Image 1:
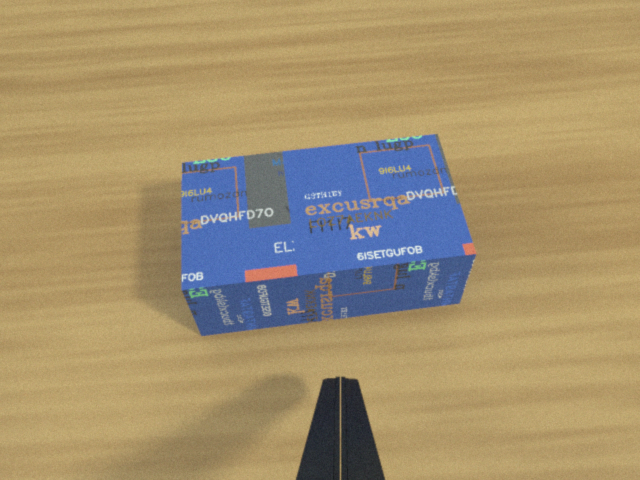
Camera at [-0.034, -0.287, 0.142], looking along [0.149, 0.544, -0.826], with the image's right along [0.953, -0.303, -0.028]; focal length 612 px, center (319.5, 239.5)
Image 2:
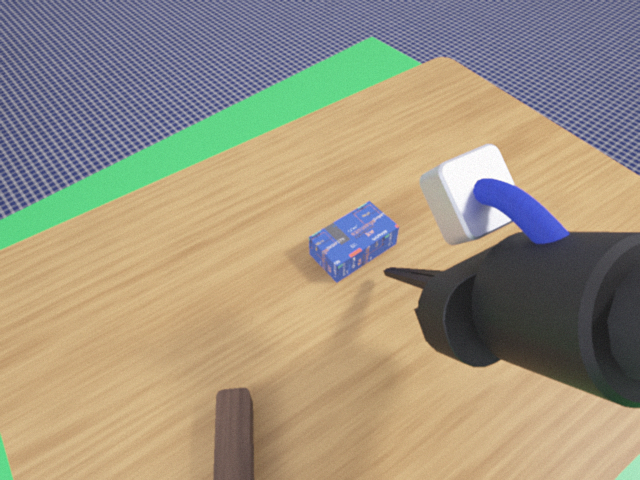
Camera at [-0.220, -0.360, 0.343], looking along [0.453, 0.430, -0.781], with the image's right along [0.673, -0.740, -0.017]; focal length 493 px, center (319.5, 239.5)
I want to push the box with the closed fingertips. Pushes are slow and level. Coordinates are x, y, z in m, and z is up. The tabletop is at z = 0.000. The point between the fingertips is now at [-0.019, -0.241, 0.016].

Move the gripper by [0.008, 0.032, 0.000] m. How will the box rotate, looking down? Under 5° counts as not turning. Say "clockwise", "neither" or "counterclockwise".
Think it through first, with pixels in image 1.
The push goes from [340, 386] to [328, 257].
In image 1, it goes mostly up.
The center of mass is at [321, 233]. Projected to the push's height, it's at [321, 225].
The push's line passes through the center of mass.
Pushing up, through the center of mass, slides it with almost no turn.
Answer: neither
